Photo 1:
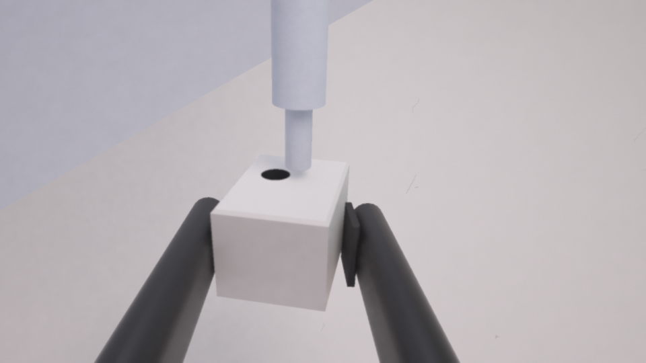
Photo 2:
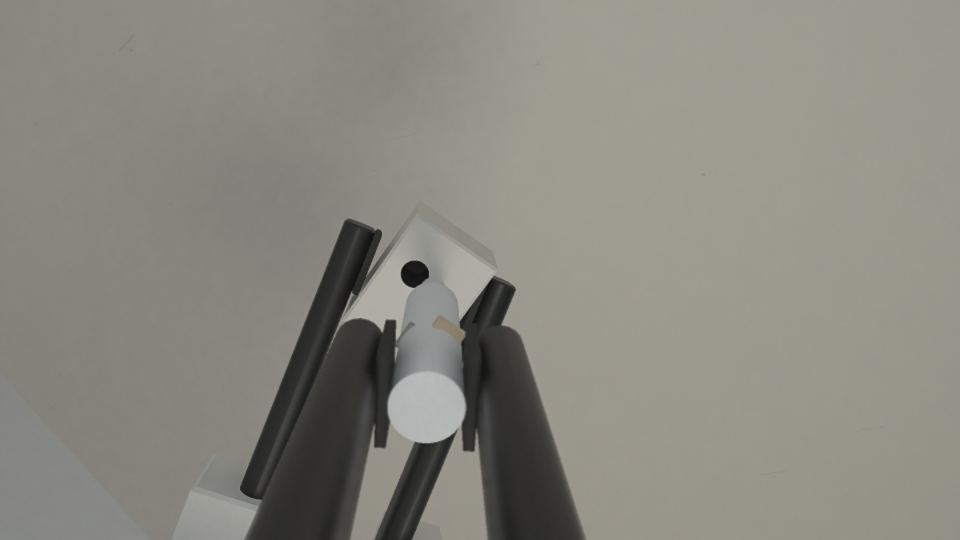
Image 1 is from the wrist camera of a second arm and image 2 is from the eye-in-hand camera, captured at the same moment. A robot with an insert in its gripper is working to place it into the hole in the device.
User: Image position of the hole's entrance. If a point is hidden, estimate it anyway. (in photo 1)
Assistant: [275, 174]

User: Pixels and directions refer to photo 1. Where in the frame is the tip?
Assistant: [298, 166]

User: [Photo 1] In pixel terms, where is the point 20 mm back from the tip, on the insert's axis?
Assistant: [299, 82]

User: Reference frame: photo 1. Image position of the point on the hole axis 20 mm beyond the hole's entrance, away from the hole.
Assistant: [274, 92]

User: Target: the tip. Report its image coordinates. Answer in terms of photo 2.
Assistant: [433, 289]

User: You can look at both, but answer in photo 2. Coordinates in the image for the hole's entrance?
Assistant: [414, 274]

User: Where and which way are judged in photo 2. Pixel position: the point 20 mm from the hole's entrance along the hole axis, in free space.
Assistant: [411, 296]

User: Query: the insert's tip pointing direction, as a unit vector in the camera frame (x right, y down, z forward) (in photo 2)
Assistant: [-0.04, -0.26, 0.97]

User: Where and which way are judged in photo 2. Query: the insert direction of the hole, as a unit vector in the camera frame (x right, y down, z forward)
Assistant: [-0.04, -0.26, 0.97]

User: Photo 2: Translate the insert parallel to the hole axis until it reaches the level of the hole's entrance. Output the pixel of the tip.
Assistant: [433, 286]

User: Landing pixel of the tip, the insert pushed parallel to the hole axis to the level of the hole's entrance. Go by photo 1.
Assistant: [298, 176]

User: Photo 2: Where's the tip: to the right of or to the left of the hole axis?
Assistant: Right

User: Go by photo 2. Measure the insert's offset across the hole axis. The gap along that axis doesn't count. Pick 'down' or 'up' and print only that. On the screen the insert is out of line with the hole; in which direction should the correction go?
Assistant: up

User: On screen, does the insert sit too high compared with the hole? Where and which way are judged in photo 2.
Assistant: No
